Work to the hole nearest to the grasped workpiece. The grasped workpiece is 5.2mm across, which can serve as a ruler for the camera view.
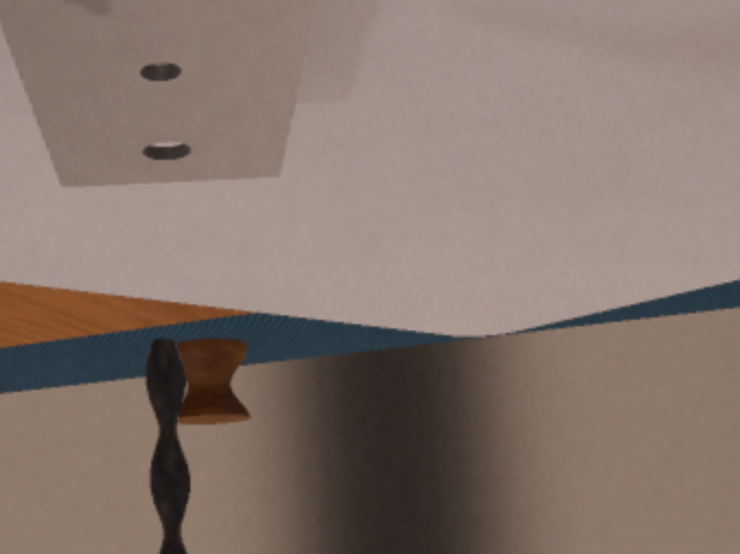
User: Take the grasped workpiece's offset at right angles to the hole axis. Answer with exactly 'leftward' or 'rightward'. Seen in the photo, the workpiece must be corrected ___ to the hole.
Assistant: rightward
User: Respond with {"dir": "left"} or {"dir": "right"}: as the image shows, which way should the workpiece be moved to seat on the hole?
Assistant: {"dir": "right"}
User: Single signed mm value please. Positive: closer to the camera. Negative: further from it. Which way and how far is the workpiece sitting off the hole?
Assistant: 4.4
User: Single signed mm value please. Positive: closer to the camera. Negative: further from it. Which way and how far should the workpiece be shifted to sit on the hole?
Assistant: -4.4
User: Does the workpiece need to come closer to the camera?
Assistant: No.
